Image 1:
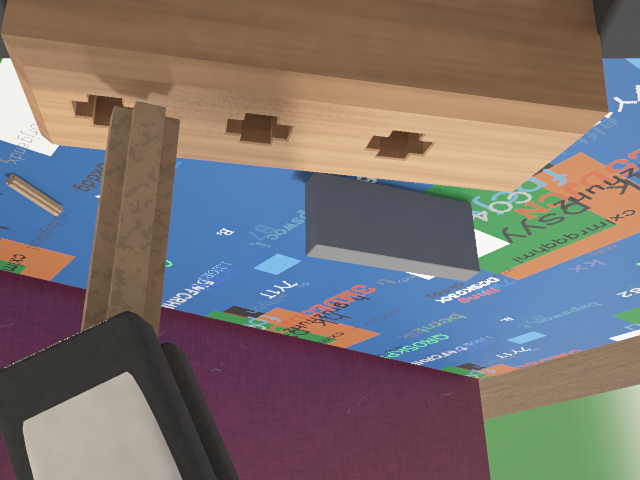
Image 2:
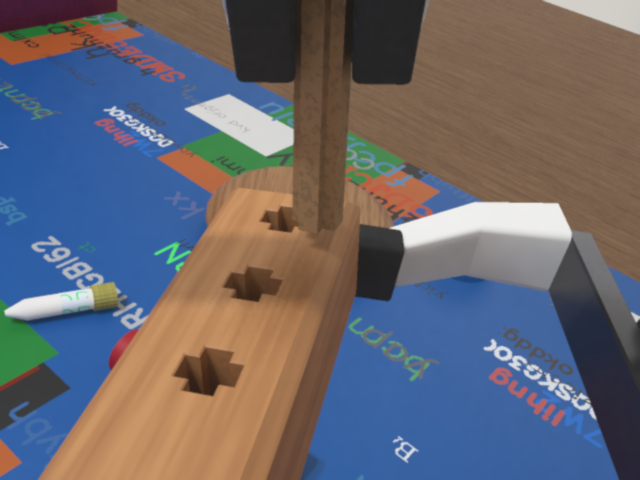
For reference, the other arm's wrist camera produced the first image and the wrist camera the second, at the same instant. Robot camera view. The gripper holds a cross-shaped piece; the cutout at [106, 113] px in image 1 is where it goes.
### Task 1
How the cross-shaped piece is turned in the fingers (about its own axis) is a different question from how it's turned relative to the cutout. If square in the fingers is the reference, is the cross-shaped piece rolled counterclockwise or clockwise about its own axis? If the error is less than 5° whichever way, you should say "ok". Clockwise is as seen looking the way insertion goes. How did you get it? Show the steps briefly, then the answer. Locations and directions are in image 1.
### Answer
Across its tip, its midline runs from [112, 111] to [177, 125]
Square in the fingers, that would run from [113, 117] to [177, 118]
So it's rolled about 24° clockwise
=> clockwise
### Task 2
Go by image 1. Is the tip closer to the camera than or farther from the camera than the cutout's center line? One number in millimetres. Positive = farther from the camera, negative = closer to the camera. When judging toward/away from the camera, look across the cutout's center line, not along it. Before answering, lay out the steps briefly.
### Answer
Image 1: tip at [145, 118], cutout at [106, 113]
Image 2: tip at [317, 221], cutout at [286, 218]
Let g be the gap along the axis, d the offset away from image 1's camera, and s the offset to the right in image 1
s ≈ 4.5 mm
In image 1 it looks -0.2 mm out along the axis: 0.89 g + 0.45 d - 0.01 s = -0.2
In image 2 it looks 5.2 mm across the axis (right is positive): -0.93 d - 0.38 s = 5.2
Solving: g = 3.6 mm, d = -7.4 mm
=> -7.4
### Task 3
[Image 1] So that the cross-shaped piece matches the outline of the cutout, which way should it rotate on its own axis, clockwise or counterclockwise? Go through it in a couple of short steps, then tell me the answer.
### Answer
Across its tip, its midline runs from [112, 111] to [177, 125]
Matched to the cutout, that would run from [112, 114] to [177, 122]
So it's rolled about 12° clockwise
=> counterclockwise
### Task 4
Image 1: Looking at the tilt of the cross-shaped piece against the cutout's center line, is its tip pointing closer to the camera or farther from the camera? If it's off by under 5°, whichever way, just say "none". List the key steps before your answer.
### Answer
Tip at [145, 118]
20 mm back along its center line: [125, 283]
If it were straight, that would be at [125, 284]
The difference has a component of 0.7 px closer to the camera
At about 2.2 px/mm, that's 0.7 / 2.2 = 0.3 mm
Its back end leans asin(0.3 / 20) = 1° that way, so its tip points farther from the camera
=> none
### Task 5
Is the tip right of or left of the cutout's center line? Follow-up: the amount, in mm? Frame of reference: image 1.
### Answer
4.5 mm right
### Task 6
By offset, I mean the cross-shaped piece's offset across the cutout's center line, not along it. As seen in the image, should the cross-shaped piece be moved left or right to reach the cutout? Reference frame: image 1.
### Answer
Left
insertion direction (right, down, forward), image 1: [0.03, -0.95, 0.32]
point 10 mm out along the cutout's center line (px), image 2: [285, 167]
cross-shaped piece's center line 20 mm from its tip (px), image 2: [321, 107]
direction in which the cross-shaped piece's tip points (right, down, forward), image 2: [-0.03, 0.83, 0.55]
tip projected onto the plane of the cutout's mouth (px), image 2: [317, 239]
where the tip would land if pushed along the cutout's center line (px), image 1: [148, 91]
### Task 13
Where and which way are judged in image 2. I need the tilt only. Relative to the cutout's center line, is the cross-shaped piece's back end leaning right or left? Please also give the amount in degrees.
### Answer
1° right
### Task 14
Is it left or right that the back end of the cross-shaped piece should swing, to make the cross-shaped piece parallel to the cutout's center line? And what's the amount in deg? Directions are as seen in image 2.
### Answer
1° left
